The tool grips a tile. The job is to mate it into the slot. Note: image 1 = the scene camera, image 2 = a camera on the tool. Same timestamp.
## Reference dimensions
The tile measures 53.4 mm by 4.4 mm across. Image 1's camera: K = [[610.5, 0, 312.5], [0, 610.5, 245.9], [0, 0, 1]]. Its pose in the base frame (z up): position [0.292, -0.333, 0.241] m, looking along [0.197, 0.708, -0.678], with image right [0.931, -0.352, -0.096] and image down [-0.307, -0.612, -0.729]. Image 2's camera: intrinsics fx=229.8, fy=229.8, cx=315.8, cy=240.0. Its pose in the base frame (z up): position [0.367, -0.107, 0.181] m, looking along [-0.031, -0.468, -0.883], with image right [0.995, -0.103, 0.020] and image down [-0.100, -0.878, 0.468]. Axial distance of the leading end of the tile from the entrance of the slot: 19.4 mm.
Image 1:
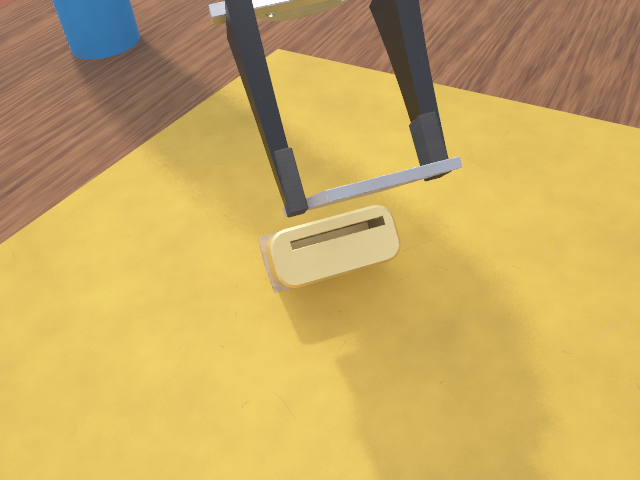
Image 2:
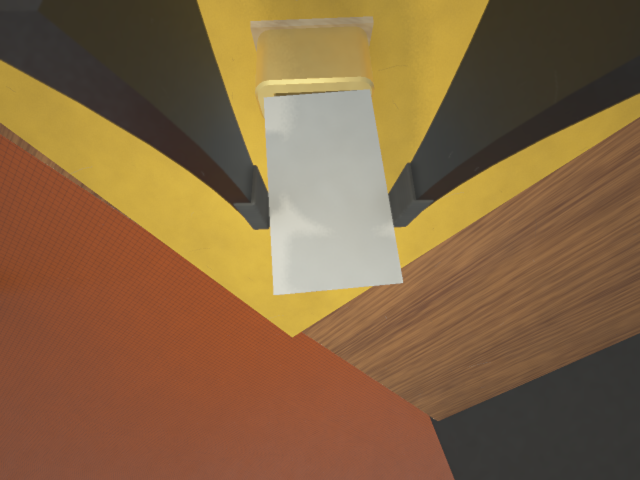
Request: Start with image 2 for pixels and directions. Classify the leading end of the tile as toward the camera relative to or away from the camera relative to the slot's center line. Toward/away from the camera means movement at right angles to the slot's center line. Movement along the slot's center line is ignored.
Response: Toward

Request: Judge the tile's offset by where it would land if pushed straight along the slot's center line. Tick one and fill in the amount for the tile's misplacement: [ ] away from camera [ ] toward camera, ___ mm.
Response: Toward camera, 17.0 mm

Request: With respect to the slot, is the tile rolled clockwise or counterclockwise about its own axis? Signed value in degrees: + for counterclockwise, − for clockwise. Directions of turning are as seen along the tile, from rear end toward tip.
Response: 0

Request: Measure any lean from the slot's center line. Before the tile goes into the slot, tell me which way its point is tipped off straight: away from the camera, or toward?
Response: Toward

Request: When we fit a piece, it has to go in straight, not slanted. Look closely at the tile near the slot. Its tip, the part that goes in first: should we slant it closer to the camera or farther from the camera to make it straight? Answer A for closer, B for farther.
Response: B

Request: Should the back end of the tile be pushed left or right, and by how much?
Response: Left, 3°

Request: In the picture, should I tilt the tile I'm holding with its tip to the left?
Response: No

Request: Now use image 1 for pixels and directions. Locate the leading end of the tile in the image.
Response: x=332, y=199

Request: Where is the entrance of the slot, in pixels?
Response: x=338, y=232

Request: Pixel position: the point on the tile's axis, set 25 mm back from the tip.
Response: x=345, y=195

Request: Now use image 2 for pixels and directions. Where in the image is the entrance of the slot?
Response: x=319, y=95

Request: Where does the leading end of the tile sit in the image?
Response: x=317, y=96

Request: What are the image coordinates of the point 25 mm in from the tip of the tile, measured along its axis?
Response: x=321, y=139

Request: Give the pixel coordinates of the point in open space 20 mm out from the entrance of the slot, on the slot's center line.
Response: x=320, y=122

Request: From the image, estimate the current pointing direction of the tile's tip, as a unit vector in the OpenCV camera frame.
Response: [-0.09, -0.97, 0.22]

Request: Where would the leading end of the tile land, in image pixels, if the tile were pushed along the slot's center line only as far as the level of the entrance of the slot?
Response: x=315, y=67

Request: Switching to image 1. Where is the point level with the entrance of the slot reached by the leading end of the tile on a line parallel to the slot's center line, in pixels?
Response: x=326, y=204

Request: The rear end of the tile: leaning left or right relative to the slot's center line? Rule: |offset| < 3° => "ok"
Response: Right

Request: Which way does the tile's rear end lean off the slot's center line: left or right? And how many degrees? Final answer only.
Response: Right, 4°

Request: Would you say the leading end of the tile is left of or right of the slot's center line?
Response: Left
